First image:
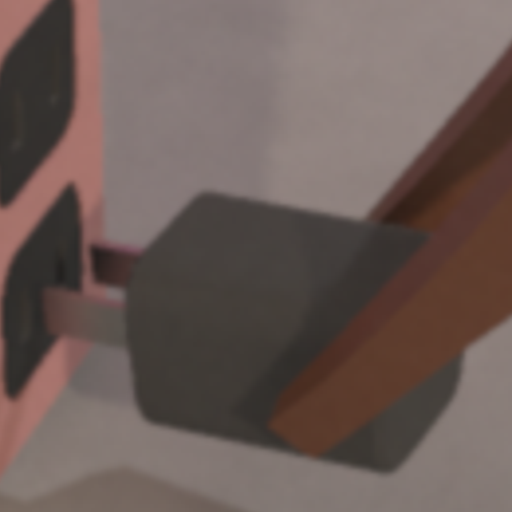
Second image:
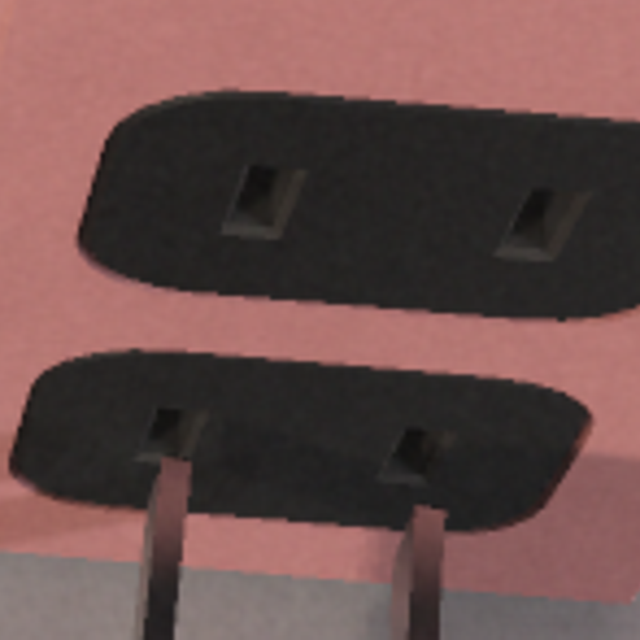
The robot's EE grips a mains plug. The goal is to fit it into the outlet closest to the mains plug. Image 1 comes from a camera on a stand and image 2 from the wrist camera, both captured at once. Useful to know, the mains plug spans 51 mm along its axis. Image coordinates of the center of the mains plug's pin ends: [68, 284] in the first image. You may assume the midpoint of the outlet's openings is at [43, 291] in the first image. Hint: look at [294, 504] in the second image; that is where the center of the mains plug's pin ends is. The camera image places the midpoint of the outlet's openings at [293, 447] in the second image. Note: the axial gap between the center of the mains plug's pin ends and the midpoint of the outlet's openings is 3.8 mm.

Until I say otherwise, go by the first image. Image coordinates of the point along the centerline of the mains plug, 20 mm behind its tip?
[203, 312]
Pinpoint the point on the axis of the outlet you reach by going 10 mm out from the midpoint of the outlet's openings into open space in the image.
[114, 305]
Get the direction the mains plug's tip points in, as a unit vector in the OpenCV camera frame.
[-0.92, -0.20, 0.33]
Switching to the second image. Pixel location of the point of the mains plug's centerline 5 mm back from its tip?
[286, 597]
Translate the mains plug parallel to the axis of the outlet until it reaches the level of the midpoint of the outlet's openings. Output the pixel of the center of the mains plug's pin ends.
[291, 431]
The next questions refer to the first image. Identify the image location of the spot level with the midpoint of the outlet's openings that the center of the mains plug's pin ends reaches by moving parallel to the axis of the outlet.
[41, 279]
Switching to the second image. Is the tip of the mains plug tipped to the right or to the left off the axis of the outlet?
right
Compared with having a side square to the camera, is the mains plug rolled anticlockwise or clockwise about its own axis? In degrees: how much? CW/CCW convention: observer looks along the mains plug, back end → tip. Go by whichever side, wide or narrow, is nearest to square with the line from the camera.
7° clockwise
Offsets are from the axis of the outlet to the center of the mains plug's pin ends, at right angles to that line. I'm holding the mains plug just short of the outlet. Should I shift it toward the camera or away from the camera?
I should shift it away from the camera.
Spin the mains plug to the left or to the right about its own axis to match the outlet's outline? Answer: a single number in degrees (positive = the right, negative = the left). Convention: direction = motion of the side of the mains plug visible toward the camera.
1
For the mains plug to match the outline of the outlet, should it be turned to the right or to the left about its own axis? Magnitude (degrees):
1° right
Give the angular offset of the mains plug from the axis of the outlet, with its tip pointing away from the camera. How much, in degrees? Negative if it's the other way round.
6
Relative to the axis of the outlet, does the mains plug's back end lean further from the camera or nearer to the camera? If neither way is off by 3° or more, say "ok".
nearer
